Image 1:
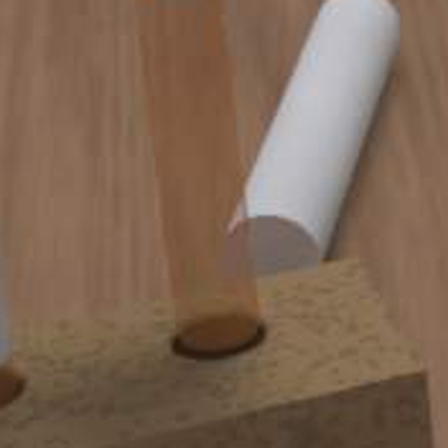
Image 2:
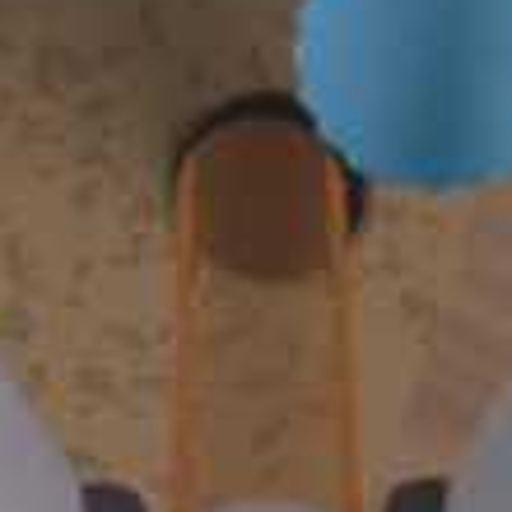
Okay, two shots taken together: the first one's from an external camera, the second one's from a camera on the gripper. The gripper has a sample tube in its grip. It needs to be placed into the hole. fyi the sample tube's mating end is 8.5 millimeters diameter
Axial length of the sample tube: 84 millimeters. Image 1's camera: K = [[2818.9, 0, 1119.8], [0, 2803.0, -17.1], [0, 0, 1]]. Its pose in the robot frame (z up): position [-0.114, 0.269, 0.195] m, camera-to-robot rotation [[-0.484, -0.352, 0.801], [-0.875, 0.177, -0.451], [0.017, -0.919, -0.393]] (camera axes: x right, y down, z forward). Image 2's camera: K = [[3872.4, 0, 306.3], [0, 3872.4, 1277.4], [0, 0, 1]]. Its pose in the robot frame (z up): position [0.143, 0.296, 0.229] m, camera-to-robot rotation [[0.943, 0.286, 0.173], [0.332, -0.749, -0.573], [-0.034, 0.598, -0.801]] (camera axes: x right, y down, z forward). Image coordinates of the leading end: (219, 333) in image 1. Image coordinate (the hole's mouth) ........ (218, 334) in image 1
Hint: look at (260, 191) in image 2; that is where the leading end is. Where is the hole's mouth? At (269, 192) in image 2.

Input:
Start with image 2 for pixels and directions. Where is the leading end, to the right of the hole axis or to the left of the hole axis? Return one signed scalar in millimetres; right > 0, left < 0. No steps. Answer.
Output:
-0.5
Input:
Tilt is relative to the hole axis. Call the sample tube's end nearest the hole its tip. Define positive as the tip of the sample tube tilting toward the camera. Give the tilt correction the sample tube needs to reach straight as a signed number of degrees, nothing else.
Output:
-1.5
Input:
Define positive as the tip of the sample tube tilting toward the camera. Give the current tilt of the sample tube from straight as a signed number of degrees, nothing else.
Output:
1.5
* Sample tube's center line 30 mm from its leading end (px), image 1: (187, 72)
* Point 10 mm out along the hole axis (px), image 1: (208, 252)
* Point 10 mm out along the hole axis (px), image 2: (261, 269)
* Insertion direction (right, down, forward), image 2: [0.03, -0.60, 0.80]
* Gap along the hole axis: 0.4 mm
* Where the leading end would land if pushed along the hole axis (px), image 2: (260, 188)
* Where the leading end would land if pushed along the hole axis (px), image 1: (219, 336)
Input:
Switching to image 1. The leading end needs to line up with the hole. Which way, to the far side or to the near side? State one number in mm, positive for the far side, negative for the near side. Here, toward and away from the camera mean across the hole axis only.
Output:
+0.5
